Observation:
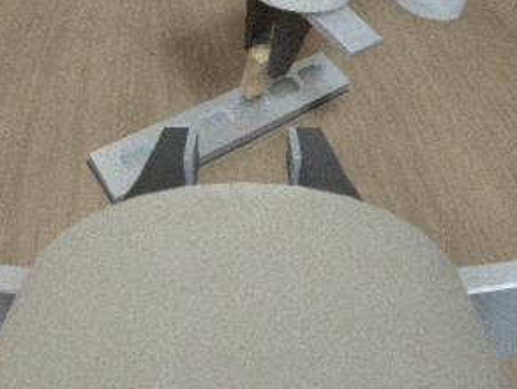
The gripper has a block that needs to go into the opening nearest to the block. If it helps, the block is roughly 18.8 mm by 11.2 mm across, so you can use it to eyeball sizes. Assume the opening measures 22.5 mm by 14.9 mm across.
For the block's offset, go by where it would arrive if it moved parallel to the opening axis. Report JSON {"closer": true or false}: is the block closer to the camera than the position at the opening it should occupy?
{"closer": false}
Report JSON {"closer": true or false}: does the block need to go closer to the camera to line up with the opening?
{"closer": true}
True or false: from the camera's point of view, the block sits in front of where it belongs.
False
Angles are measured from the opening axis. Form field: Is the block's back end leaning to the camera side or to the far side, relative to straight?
The back end leans 9° to the camera side.
